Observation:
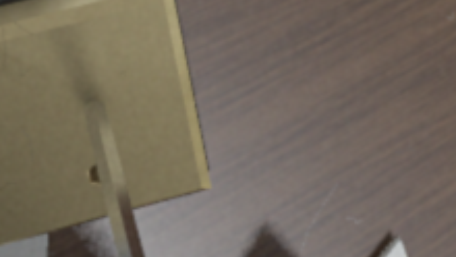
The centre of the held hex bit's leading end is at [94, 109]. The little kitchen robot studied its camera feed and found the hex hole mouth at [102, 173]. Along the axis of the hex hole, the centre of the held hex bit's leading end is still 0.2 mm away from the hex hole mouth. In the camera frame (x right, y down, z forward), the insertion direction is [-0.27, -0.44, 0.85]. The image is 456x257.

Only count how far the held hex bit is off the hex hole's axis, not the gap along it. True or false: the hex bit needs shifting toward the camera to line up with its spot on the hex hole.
False
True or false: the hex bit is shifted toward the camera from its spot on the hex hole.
True
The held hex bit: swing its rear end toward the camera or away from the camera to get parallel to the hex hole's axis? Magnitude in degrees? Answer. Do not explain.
away, 2.3°
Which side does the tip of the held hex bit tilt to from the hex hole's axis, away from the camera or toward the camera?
away
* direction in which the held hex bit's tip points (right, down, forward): [-0.25, -0.41, 0.88]
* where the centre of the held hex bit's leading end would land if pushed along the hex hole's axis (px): [94, 108]
